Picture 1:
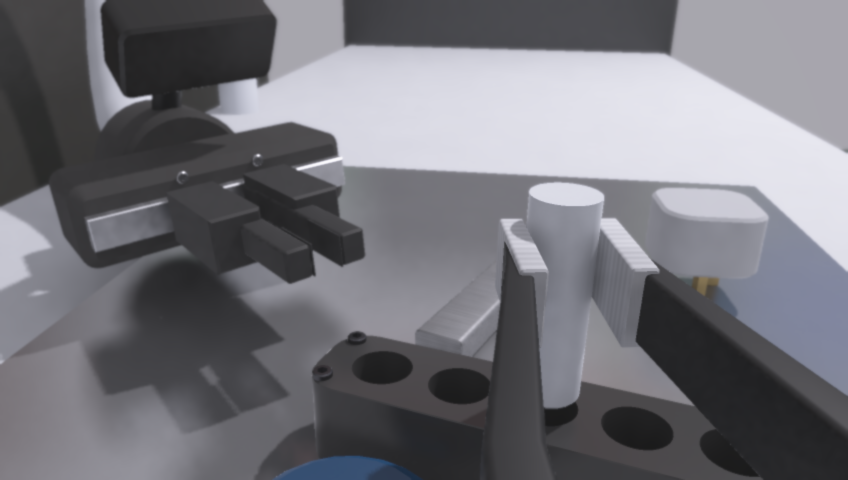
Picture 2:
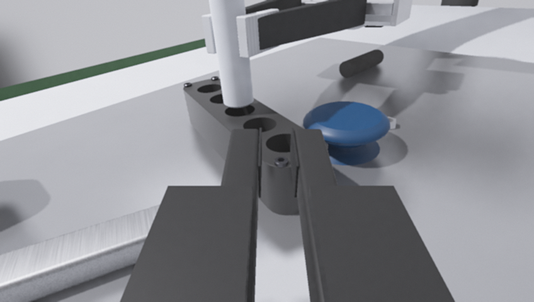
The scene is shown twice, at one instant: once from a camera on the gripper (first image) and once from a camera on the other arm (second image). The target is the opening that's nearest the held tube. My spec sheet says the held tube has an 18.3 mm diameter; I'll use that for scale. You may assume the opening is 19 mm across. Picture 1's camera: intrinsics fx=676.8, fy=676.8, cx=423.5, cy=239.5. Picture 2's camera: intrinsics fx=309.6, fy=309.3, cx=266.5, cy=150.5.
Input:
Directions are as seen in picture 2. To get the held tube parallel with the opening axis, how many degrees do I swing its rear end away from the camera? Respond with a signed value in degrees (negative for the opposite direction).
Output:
-1
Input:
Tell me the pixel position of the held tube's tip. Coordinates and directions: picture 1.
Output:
(545, 390)
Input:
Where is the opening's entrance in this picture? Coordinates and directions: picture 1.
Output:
(544, 405)
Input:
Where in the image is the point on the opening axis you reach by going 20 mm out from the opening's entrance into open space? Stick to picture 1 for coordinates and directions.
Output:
(550, 344)
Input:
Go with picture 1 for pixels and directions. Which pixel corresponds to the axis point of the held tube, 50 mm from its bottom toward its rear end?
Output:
(563, 224)
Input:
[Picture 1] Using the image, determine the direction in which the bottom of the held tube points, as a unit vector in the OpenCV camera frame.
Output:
[-0.02, 0.92, 0.38]
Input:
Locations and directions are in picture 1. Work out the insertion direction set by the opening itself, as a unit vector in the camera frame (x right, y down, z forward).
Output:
[-0.01, 0.93, 0.37]
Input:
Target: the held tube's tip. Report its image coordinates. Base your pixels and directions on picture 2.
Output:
(239, 102)
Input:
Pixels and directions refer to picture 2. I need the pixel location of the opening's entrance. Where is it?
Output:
(239, 110)
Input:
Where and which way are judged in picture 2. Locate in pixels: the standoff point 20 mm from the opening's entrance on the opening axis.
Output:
(235, 78)
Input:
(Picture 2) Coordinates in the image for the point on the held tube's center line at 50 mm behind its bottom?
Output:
(228, 14)
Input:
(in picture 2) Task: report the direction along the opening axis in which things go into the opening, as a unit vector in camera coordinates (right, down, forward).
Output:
[0.07, 0.85, 0.52]
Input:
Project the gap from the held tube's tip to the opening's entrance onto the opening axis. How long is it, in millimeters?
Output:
5 mm
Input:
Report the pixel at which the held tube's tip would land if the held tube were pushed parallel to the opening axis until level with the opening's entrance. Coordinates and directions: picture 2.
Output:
(239, 110)
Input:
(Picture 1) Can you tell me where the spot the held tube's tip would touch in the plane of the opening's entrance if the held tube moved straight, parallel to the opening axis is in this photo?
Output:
(544, 405)
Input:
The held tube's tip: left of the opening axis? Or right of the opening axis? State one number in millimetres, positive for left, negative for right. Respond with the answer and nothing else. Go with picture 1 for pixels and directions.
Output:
0
